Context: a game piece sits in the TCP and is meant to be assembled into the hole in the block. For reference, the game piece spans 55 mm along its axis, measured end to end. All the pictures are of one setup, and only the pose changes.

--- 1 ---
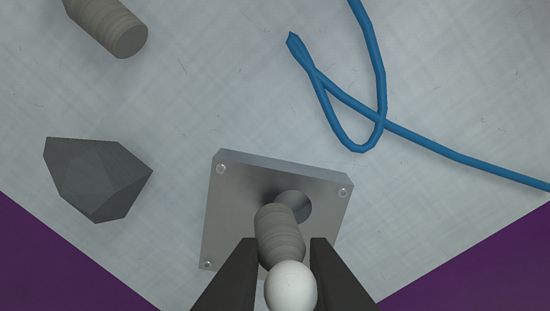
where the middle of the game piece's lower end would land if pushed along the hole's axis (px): (274, 211)
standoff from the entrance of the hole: 9 mm

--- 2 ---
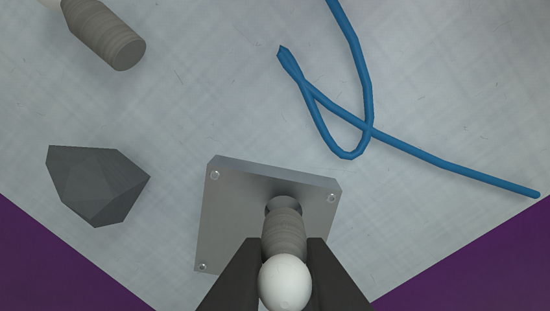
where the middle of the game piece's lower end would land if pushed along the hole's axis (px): (283, 212)
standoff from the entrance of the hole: 13 mm

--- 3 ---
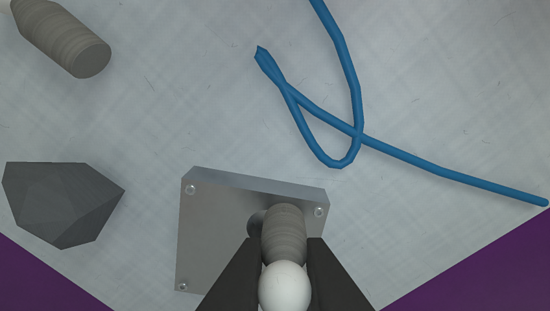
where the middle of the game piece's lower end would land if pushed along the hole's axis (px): (283, 220)
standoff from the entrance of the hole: 0 mm

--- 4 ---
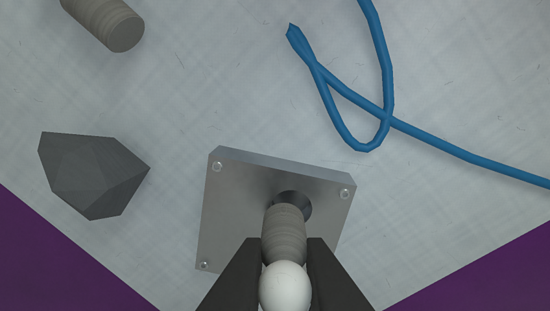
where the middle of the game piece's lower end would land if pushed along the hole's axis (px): (283, 217)
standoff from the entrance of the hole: 3 mm

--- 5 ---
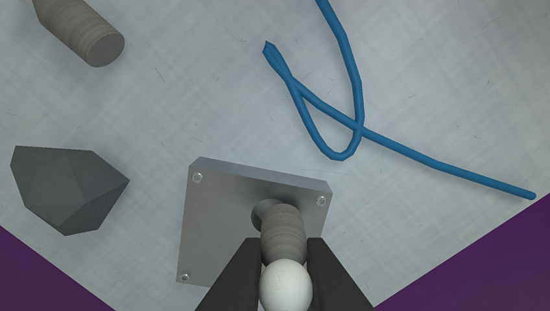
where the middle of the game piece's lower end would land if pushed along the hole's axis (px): (282, 216)
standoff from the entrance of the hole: 5 mm

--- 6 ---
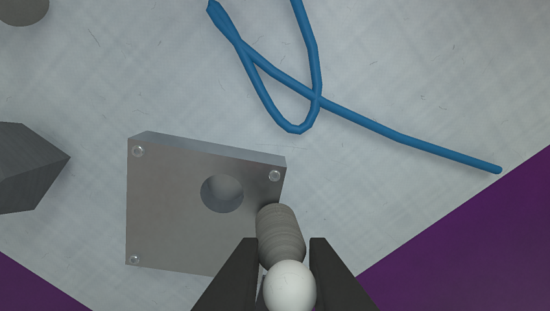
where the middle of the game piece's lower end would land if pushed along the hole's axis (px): (275, 219)
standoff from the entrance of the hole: 2 mm

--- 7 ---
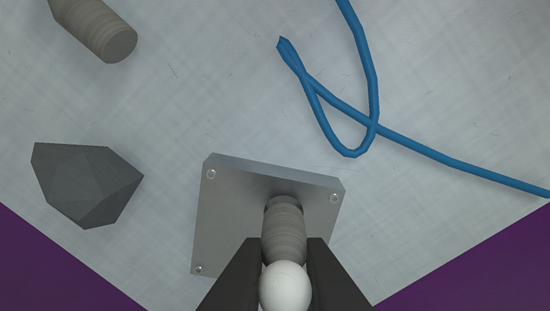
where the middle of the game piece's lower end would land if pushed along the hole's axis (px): (283, 213)
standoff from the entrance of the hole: 7 mm

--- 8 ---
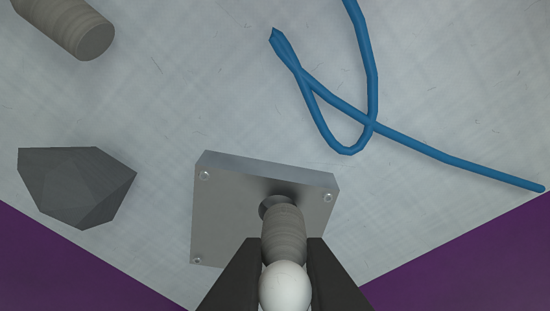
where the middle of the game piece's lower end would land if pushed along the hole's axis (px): (283, 209)
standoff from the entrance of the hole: 9 mm
